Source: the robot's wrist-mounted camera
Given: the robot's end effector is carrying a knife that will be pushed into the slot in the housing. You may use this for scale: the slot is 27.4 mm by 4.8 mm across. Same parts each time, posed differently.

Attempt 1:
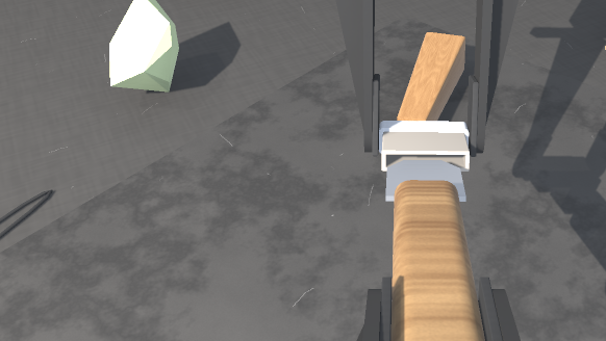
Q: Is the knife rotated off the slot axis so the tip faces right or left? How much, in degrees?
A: 0 deg
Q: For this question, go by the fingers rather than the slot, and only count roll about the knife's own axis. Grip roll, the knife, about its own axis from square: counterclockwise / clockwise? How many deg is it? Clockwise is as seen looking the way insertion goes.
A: 0 deg
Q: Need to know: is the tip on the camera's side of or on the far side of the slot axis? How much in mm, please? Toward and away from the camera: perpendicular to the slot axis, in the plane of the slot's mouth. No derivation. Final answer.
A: Camera's side, 0.1 mm
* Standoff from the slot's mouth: 0.2 mm

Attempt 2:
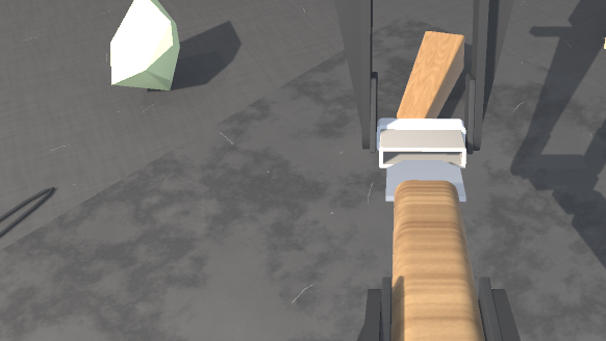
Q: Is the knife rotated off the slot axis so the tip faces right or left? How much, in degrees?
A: 0 deg
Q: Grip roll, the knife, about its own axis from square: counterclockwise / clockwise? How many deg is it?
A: 0 deg
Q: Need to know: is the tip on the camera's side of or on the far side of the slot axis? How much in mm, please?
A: 0.0 mm
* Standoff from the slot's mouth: 3.1 mm
